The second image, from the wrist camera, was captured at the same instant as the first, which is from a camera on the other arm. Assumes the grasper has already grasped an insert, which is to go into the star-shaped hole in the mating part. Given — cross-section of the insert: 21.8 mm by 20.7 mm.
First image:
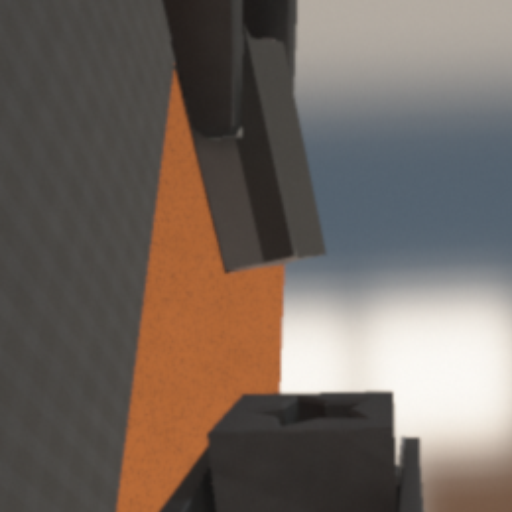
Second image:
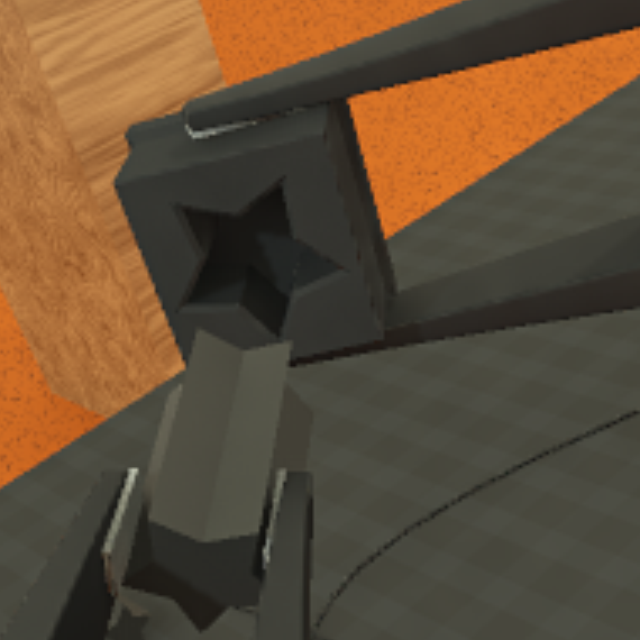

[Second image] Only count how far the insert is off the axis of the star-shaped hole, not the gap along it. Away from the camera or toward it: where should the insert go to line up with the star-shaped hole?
Toward it

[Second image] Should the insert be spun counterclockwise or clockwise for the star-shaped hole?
Counterclockwise

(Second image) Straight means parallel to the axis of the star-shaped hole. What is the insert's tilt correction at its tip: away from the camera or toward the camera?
The tip needs 9.8° away from the camera.

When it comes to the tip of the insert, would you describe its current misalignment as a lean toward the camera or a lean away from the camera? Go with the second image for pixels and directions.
Toward

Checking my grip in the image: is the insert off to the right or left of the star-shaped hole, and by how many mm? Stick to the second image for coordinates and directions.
Right, 3.0 mm

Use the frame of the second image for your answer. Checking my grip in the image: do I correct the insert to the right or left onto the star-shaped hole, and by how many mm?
Left, 3.0 mm
